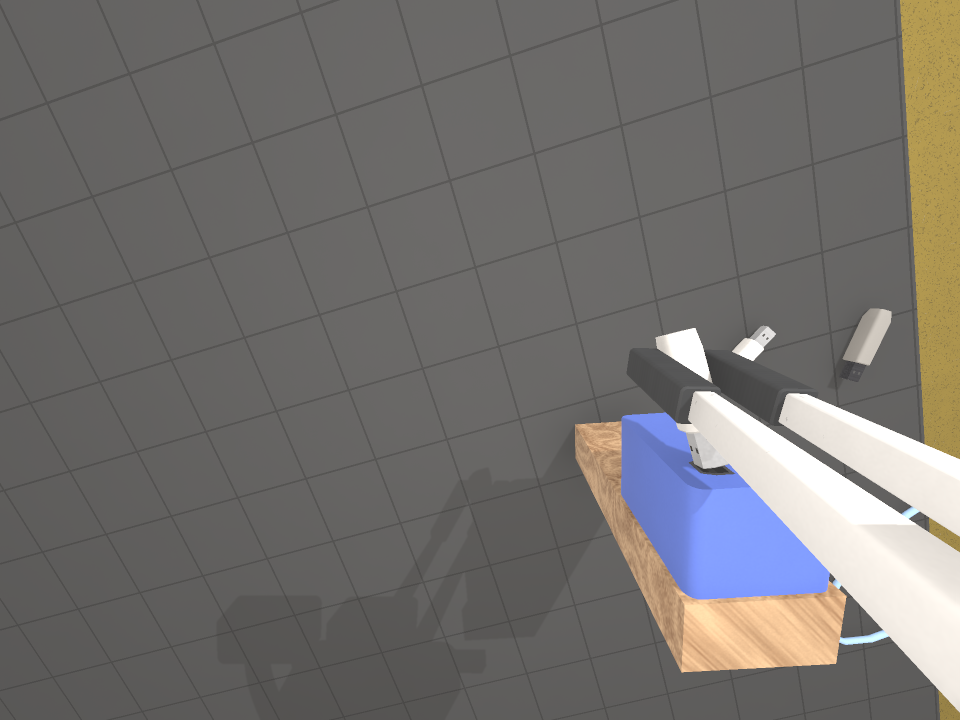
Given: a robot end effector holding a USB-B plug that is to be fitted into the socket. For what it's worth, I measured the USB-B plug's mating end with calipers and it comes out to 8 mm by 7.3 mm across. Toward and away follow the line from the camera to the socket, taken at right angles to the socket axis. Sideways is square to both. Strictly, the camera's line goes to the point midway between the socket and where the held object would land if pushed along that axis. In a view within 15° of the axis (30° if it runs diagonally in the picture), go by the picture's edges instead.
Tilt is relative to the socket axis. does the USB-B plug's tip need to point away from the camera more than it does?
yes
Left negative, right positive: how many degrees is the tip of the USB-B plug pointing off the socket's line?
16°
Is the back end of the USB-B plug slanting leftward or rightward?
It slants leftward.
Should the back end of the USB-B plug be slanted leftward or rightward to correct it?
It should be slanted rightward.
